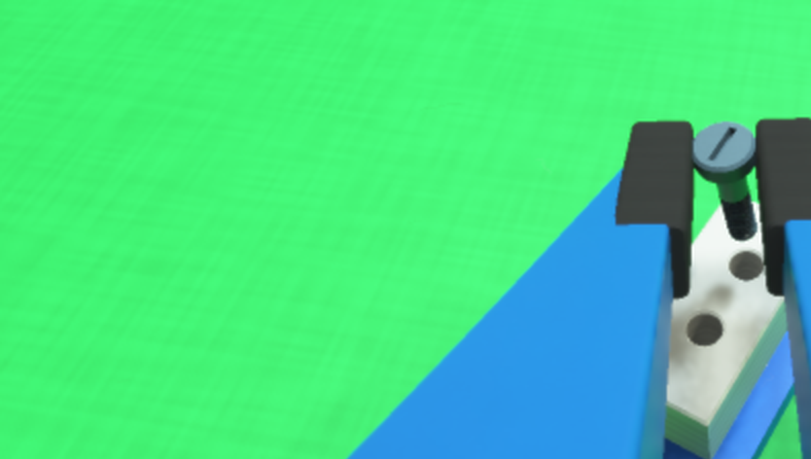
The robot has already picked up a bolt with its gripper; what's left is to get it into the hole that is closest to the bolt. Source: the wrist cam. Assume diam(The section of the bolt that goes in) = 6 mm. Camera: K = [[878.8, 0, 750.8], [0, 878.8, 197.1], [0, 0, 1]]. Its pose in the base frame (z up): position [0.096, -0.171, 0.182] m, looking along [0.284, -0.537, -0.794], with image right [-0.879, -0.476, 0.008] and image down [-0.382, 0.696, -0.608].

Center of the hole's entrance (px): (746, 264)
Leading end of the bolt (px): (743, 229)
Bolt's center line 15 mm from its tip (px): (731, 183)
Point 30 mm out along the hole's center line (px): (746, 174)
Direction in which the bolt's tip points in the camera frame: [0.13, 0.59, 0.80]
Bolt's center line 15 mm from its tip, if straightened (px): (743, 182)
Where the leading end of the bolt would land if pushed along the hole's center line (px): (743, 270)

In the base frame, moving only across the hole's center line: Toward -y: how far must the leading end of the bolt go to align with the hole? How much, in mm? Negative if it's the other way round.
1.7

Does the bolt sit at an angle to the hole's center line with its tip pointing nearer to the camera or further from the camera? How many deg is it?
1° further

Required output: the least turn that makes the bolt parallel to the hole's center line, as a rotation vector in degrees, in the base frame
[4, -7, 0]

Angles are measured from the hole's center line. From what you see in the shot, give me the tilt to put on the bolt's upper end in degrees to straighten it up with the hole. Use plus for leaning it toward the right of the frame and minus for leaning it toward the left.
8°

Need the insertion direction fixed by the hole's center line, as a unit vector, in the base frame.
[0.00, 0.00, -1.00]

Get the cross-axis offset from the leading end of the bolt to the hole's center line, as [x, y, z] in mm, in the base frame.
[0.2, -1.7, 0.0]

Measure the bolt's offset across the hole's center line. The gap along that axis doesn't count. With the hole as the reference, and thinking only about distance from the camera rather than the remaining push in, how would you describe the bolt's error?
Closer to the camera than the target

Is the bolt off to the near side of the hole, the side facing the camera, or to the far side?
near
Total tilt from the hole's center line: 8°
